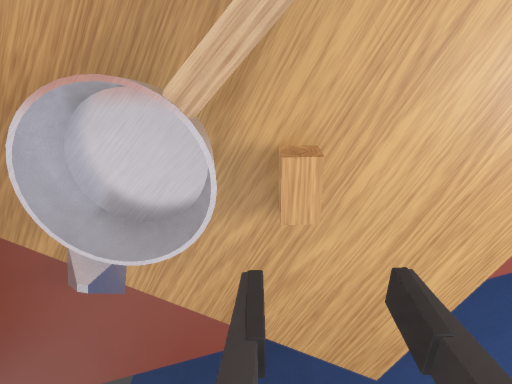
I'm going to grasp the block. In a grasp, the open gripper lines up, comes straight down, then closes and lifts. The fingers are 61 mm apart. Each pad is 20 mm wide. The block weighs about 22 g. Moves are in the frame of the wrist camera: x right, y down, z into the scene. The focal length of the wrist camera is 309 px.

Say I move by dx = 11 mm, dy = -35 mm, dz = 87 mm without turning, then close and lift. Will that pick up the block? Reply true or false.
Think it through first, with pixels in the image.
Open fingertips: [275, 208] and [354, 206]
Their height above the table: 8 mm
Way in: clear.
The fingers overlap it by 18 mm from their tips.
Width at the pads: 29 mm
Once gripped, the pads press on it about 5° from head-on.
Weight: about 22 g
Center of mass: [299, 185], 21 mm horizontally from the middle of where it's gripped
The pads can hold that.
Answer: true

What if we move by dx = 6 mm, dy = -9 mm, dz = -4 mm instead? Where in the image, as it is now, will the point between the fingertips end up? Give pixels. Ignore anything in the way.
[340, 270]

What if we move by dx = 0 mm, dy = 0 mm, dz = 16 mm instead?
[318, 277]

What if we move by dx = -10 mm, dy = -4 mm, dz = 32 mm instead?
[296, 262]

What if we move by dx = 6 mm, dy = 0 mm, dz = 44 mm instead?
[320, 265]

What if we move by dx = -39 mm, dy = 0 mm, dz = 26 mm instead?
[247, 272]

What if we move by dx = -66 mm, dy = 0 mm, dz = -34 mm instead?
[172, 314]

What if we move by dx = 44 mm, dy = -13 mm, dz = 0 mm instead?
[414, 261]
